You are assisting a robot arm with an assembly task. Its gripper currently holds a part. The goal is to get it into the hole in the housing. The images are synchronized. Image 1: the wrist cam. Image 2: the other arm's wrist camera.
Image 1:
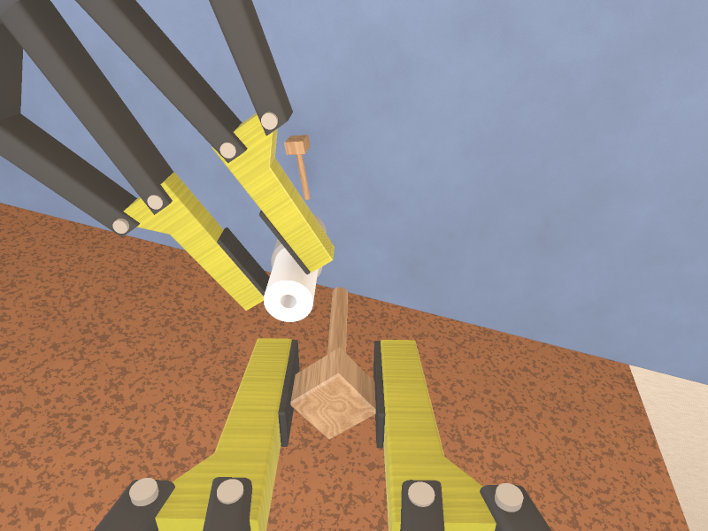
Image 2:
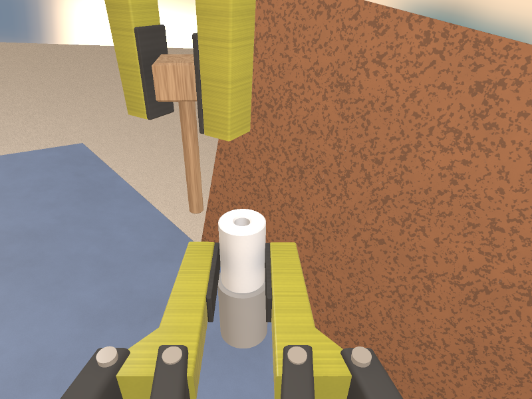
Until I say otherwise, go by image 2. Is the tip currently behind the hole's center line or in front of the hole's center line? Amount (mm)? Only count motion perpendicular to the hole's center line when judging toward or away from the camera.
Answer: 8.1 mm behind
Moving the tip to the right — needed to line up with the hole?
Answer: yes
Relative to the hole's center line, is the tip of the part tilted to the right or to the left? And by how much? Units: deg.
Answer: 0.0°
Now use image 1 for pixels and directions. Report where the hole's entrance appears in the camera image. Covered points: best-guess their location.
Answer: (288, 302)
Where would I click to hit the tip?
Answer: (340, 293)
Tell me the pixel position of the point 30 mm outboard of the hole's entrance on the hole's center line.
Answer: (274, 362)
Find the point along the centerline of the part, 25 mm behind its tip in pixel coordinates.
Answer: (337, 341)
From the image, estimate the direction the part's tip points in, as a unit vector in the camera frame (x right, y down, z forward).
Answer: [0.02, -0.48, 0.87]
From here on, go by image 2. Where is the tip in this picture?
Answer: (196, 210)
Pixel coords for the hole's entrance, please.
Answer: (242, 220)
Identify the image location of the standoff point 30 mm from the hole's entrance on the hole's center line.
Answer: (240, 136)
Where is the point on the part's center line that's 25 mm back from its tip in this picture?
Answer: (190, 143)
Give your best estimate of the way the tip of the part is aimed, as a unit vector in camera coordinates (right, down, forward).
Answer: [-0.01, 0.86, 0.51]
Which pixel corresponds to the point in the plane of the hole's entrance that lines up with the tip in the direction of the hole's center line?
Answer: (196, 210)
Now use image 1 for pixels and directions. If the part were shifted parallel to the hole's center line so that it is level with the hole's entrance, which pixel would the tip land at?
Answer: (340, 292)
